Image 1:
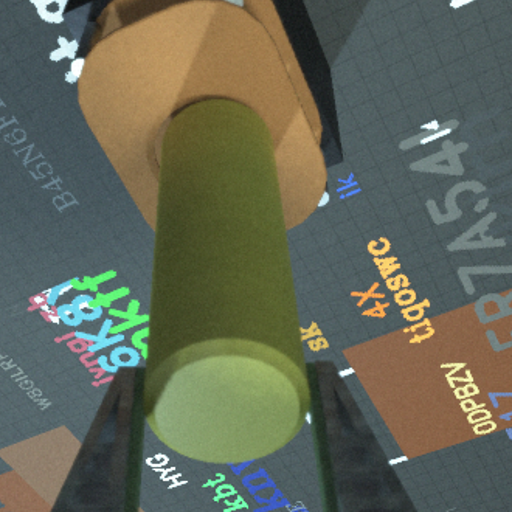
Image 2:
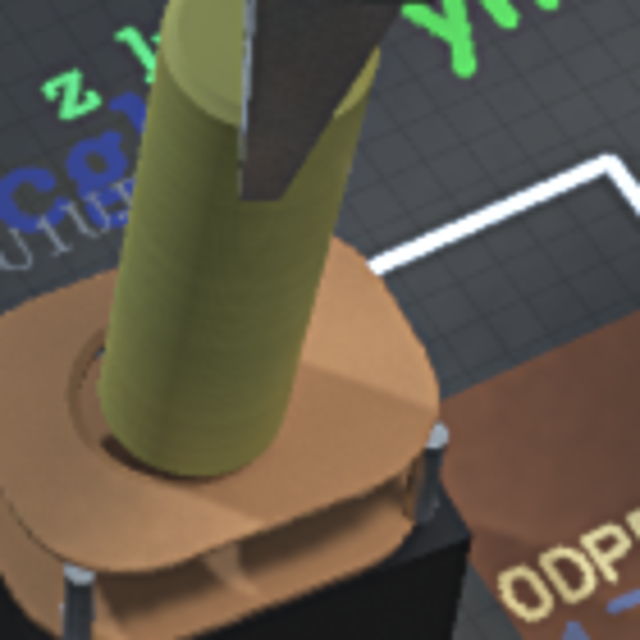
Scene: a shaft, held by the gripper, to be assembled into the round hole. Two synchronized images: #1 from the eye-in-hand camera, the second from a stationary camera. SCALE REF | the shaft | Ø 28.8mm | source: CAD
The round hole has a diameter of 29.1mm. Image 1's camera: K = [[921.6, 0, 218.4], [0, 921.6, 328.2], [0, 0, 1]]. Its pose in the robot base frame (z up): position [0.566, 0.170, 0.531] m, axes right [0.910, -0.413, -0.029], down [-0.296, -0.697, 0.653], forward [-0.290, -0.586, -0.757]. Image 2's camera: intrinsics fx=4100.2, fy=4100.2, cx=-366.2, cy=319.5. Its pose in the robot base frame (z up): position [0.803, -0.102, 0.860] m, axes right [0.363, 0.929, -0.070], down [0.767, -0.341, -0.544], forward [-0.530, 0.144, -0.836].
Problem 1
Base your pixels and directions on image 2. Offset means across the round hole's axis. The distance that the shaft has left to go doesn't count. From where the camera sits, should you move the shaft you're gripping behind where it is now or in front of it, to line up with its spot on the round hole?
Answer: Behind

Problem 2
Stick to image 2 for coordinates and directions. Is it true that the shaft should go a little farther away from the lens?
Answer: Yes

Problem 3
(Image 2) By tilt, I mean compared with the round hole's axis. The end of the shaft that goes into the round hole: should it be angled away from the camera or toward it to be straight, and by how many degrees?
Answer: Toward the camera, 2°

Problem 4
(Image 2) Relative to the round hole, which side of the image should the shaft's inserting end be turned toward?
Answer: Right

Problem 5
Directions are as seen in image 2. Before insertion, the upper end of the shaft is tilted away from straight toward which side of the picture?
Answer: Right

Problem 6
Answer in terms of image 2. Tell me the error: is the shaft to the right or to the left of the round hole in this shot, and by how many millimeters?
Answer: To the right, 3 millimeters

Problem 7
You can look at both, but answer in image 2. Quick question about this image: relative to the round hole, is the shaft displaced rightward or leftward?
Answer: It's displaced rightward.
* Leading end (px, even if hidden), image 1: [217, 149]
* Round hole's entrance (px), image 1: [209, 153]
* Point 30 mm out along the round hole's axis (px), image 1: [205, 217]
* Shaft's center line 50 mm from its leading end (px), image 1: [221, 254]
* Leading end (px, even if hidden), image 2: [191, 399]
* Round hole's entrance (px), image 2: [174, 395]
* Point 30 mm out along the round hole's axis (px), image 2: [183, 288]
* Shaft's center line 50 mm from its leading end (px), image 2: [228, 229]
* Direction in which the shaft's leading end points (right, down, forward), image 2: [0.01, 0.50, 0.86]
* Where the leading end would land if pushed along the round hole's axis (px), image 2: [190, 406]
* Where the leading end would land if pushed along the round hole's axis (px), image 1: [217, 144]
